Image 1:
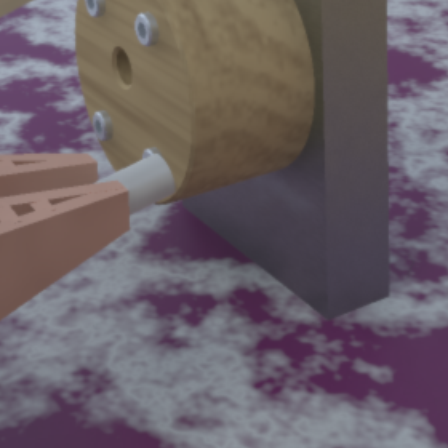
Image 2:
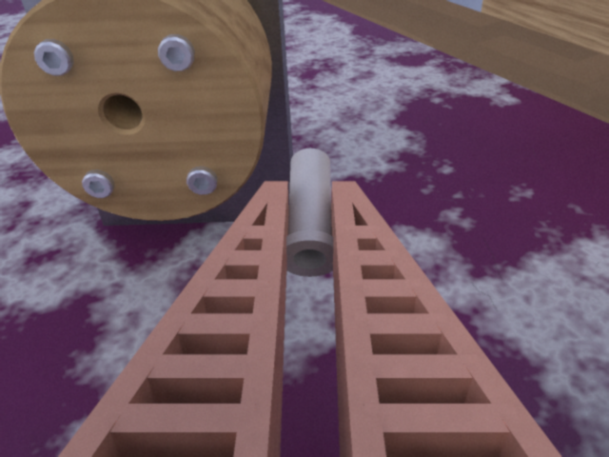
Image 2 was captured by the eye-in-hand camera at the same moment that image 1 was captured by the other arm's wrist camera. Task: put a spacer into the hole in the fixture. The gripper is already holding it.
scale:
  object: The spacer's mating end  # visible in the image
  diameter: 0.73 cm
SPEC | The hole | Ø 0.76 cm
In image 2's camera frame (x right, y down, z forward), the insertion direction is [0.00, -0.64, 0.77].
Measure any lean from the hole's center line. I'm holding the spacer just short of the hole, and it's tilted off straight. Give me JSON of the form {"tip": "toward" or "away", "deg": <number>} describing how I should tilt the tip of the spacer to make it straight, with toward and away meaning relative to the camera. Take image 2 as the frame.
{"tip": "away", "deg": 10}
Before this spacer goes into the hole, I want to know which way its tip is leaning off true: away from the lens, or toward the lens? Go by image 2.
Toward the lens
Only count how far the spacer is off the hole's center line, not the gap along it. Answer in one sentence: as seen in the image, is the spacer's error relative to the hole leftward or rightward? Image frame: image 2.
Its error is rightward.
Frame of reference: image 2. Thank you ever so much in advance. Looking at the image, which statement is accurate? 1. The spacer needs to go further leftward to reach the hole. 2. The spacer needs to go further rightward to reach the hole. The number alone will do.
1
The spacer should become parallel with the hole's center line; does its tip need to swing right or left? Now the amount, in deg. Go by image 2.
right, 3°
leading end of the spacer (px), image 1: [163, 173]
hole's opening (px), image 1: [121, 67]
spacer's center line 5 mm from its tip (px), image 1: [138, 185]
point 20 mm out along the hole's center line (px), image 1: [32, 89]
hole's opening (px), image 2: [121, 114]
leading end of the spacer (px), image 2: [310, 163]
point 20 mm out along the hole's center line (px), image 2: [89, 171]
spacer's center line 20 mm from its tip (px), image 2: [309, 249]
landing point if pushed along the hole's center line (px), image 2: [310, 131]
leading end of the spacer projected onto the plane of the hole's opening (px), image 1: [220, 156]
